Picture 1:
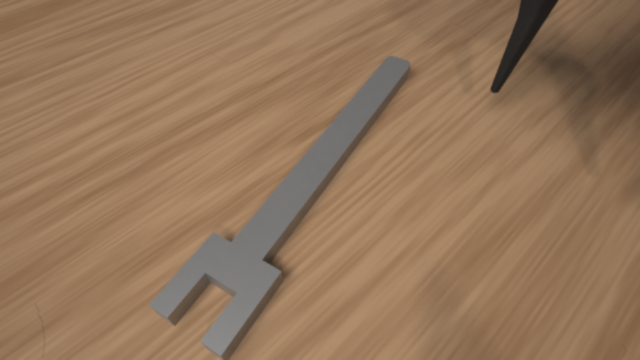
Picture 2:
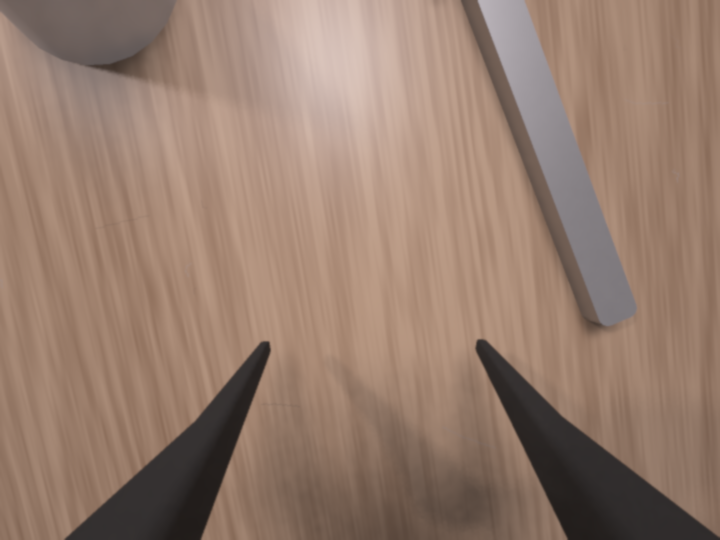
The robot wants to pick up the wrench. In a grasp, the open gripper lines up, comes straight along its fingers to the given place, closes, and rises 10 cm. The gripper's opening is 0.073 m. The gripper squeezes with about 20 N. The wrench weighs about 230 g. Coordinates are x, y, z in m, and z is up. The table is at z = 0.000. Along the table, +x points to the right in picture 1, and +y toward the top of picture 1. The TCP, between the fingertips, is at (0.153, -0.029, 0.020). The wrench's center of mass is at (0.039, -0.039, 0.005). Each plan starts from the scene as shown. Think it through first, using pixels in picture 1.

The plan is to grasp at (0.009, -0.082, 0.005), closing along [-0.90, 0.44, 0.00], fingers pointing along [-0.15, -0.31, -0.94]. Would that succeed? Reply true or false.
Open fingertips: (162, 226) and (315, 299)
Their height above the table: 0.005 m
Way in: clear.
The fingers overlap it by 0.005 m from their tips.
Width at the pads: 0.033 m
Once gripped, the pads press on it head-on.
Weight: about 230 g
Center of mass: (311, 176)
The pads can hold that.
Answer: true

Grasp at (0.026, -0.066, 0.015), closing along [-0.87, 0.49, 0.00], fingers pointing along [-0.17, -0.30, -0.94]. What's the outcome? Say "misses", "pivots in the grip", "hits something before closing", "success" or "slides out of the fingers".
Open fingertips: (205, 179) and (357, 251)
Their height above the table: 0.015 m
Way in: clear.
Between the pads: nothing. They close 0.006 m short of it.
Answer: misses

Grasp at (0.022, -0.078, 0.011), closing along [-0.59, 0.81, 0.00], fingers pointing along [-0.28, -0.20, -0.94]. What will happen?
Open fingertips: (223, 183) and (321, 317)
Their height above the table: 0.011 m
Way in: clear.
Between the pads: nothing. They close 0.001 m short of it.
Answer: The fingers miss it, and close on air.

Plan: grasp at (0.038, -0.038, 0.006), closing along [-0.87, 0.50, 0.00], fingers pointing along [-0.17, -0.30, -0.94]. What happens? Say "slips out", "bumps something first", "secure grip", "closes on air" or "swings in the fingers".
Open fingertips: (246, 145) and (381, 204)
Their height above the table: 0.006 m
Way in: clear.
The fingers overlap it by 0.004 m from their tips.
Width at the pads: 0.015 m
Once gripped, the pads press on it head-on.
Weight: about 230 g
Center of mass: (311, 176)
The pads can hold that.
Answer: secure grip

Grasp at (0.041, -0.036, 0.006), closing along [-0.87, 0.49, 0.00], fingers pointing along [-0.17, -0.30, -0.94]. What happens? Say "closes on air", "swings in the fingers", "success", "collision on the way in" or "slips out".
Open fingertips: (252, 142) and (387, 199)
Their height above the table: 0.006 m
Way in: clear.
The fingers overlap it by 0.004 m from their tips.
Width at the pads: 0.015 m
Once gripped, the pads press on it head-on.
Weight: about 230 g
Center of mass: (311, 176)
The pads can hold that.
Answer: success

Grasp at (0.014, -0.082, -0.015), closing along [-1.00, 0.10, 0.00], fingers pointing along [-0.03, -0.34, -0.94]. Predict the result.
Open fingertips: (173, 273) and (336, 288)
Their height above the table: -0.015 m
Way in: a finger hits the table at (167, 241).
Answer: A finger hits the table on the way in.
